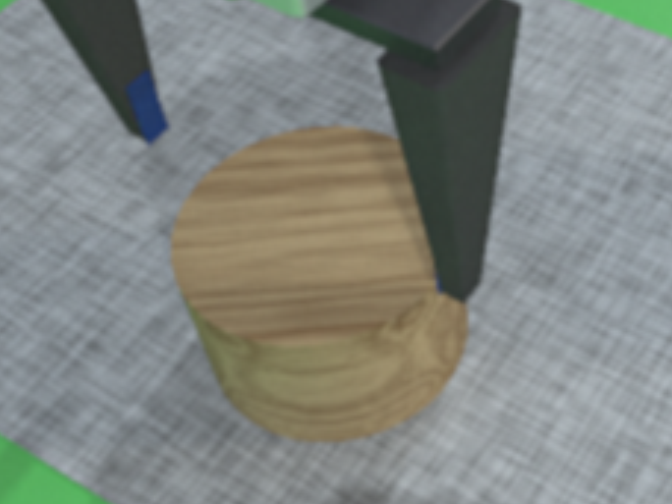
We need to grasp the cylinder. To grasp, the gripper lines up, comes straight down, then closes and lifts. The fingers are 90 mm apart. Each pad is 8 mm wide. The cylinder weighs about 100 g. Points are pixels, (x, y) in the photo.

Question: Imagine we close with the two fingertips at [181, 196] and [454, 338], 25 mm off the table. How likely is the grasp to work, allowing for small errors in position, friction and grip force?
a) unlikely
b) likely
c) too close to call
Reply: b
